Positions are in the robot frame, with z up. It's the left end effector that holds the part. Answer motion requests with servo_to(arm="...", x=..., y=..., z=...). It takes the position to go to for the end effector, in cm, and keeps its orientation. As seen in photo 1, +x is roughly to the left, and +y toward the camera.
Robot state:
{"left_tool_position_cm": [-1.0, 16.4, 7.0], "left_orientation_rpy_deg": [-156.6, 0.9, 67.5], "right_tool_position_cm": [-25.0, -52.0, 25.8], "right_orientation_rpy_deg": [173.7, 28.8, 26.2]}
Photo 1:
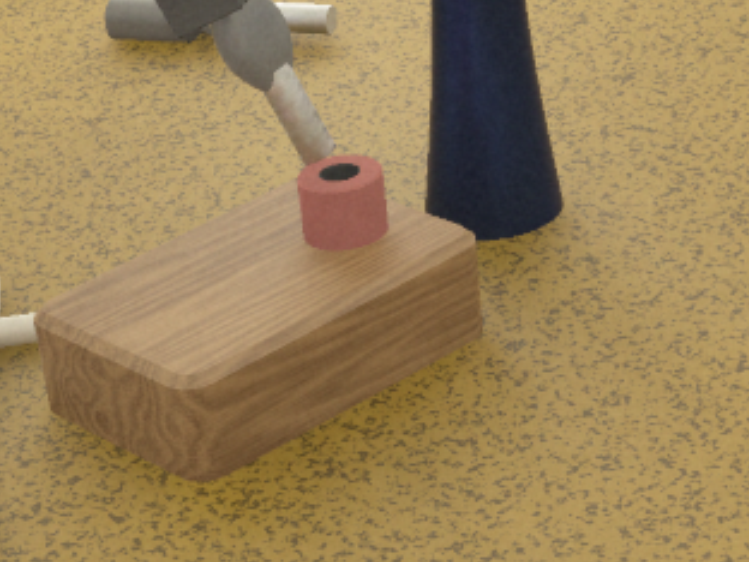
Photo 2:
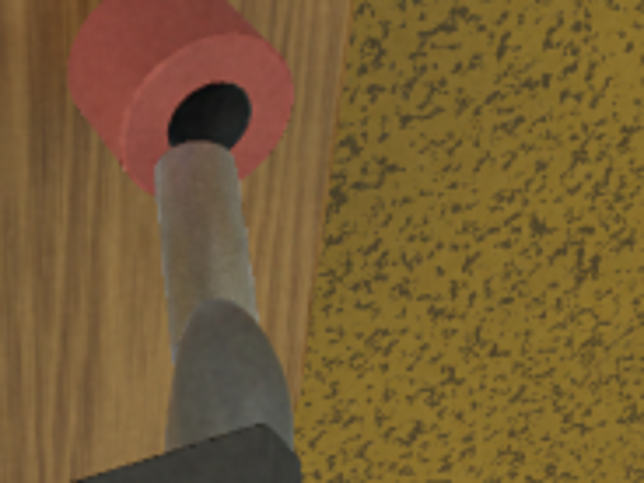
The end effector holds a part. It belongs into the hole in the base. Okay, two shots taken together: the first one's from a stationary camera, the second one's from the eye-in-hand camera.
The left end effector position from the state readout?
[-1.0, 16.4, 7.0]
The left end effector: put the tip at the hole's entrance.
servo_to(arm="left", x=-1.3, y=16.5, z=6.7)
